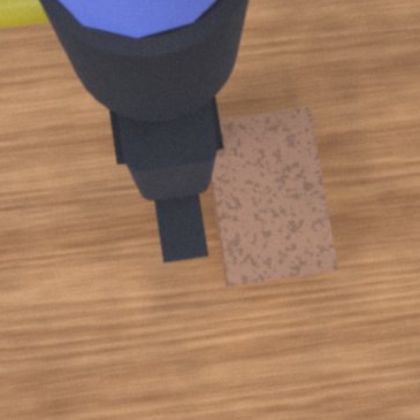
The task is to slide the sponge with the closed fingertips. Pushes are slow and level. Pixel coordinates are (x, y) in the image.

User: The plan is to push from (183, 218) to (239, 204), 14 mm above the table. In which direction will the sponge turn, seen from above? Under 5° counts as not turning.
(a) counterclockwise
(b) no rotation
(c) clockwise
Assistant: b
